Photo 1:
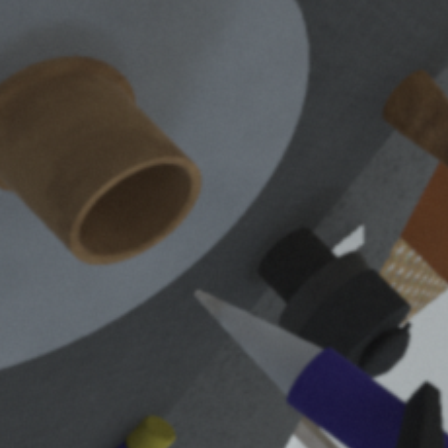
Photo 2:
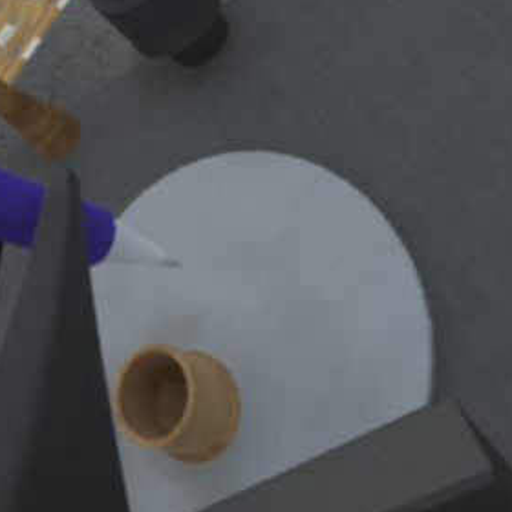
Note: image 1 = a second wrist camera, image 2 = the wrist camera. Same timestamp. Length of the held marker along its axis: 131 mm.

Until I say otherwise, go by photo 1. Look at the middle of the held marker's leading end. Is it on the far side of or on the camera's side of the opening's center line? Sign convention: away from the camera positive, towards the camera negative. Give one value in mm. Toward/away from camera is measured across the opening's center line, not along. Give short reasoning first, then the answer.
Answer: Photo 1: leading end at [196, 292], opening at [140, 212]
Photo 2: leading end at [178, 264], opening at [151, 393]
Let g be the gap along the axis, d the offset away from photo 1's camera, and s the offset to the right in photo 1
s ≈ -2.9 mm
In photo 1 it looks 20.2 mm out along the axis: 0.87 g + 0.49 d + 0.01 s = 20.2
In photo 2 it looks -34.5 mm across the axis (down is positive): -1.0 d = -34.5
Solving: g = 3.8 mm, d = 34.5 mm
So: 34.5
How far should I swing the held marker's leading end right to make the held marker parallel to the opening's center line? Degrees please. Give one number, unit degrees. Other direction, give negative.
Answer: 9
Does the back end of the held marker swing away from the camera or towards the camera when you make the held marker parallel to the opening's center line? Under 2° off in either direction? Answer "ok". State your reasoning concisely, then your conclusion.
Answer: If it were straight, the held marker would be seen about 68° from end-on
It's seen about 63° from end-on
Its back end leans 68 - 63 = 5° towards the camera, so its leading end points away from the camera
So: Away
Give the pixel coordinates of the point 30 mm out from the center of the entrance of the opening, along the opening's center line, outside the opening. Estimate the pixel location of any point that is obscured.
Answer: [255, 331]
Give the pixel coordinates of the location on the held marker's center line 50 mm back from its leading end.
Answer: [372, 421]
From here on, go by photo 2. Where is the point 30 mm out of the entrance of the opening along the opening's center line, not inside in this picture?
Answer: [82, 374]
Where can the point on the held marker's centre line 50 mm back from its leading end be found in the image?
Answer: [41, 218]
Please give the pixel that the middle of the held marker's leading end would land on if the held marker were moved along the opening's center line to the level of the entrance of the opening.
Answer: [185, 268]
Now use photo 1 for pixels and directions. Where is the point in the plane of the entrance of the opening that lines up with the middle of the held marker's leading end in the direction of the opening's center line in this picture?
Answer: [185, 280]
